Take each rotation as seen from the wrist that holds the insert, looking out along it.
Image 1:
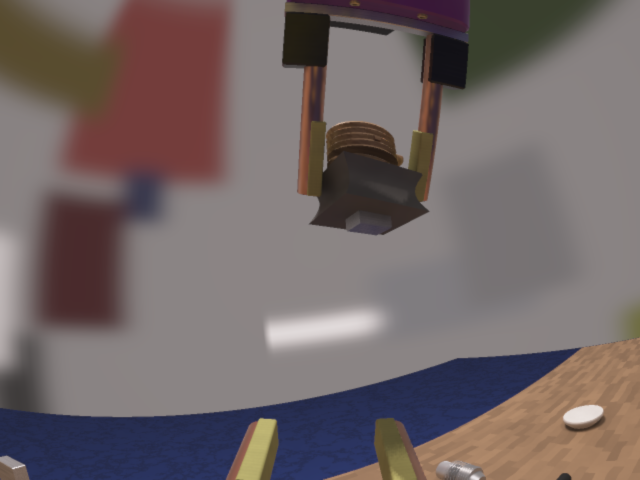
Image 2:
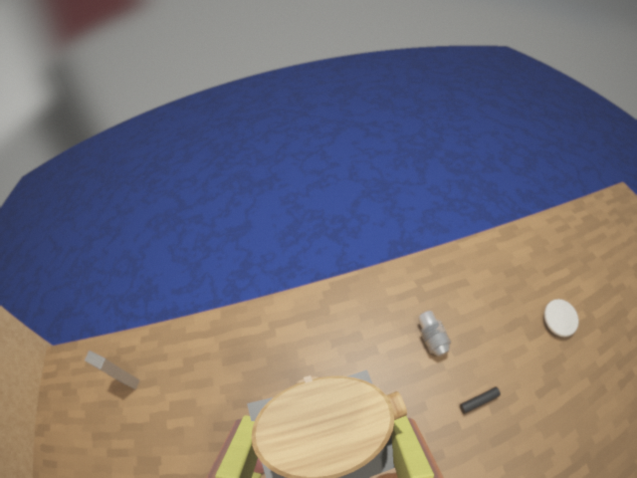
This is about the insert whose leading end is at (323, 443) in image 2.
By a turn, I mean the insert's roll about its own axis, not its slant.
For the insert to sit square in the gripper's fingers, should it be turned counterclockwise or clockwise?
clockwise
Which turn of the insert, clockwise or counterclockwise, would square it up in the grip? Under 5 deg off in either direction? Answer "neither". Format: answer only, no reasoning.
clockwise
